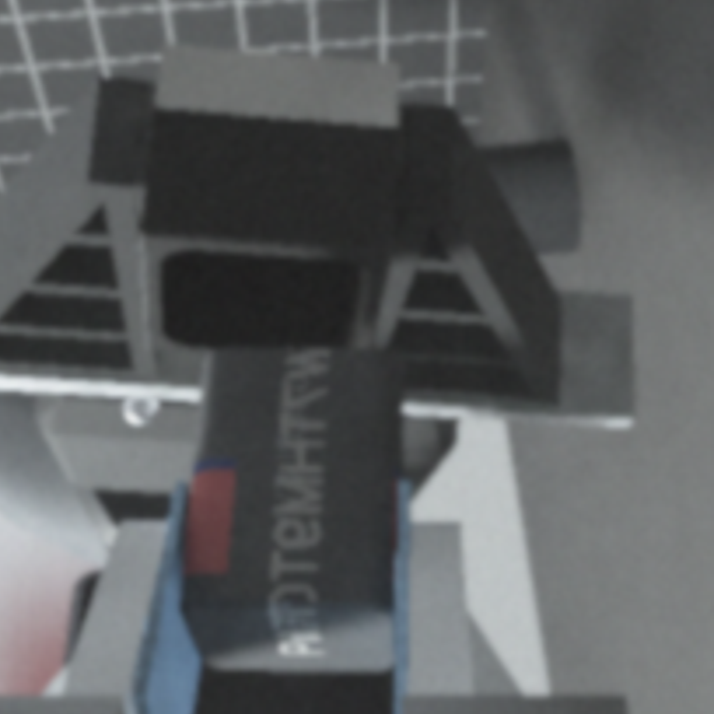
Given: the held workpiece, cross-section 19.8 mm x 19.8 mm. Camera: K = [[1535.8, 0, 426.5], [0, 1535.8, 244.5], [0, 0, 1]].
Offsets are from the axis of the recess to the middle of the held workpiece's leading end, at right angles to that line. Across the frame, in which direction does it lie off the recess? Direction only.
right
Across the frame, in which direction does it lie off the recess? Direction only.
right
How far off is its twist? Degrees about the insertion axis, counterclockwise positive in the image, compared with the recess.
+8
